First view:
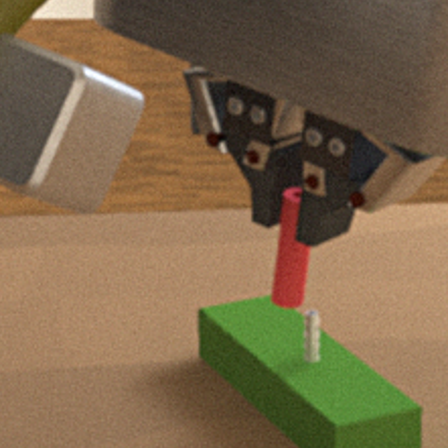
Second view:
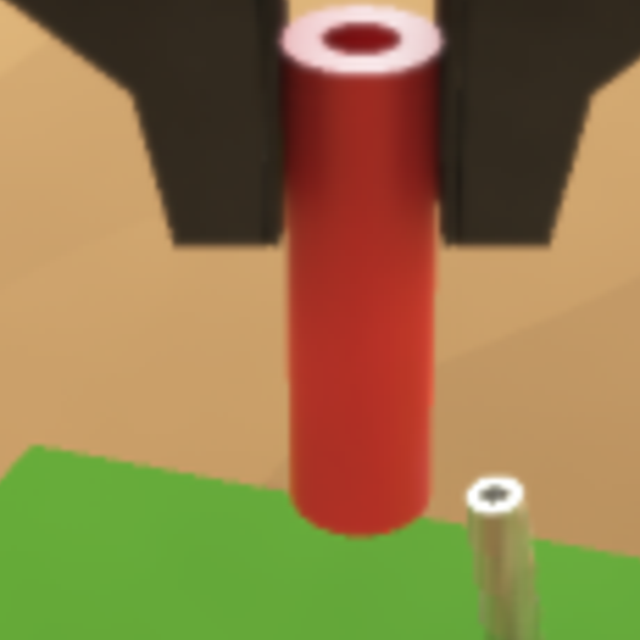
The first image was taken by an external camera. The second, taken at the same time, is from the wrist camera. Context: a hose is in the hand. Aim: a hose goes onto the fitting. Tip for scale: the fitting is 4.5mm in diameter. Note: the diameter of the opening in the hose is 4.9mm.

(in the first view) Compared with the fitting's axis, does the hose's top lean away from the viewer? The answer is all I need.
No
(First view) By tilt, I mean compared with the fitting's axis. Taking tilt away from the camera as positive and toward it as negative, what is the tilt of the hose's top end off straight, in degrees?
-5°
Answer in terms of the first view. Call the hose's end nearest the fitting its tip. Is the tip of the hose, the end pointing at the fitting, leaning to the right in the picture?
No
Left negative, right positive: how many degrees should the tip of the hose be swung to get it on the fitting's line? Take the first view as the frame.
6°
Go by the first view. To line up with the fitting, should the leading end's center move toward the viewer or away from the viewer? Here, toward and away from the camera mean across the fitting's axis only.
Toward
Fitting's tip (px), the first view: [311, 312]
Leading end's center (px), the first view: [287, 301]
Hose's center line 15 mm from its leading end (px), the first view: [293, 254]
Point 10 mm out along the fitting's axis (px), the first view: [312, 280]
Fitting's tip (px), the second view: [494, 494]
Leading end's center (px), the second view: [360, 494]
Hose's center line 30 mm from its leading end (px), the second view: [361, 92]
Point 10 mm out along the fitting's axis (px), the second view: [478, 371]
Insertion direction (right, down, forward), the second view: [0.14, 0.87, 0.47]
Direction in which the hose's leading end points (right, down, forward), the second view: [0.00, 0.88, 0.47]
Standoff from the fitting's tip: 1.4 mm
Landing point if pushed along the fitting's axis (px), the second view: [363, 510]
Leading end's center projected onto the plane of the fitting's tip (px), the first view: [287, 305]
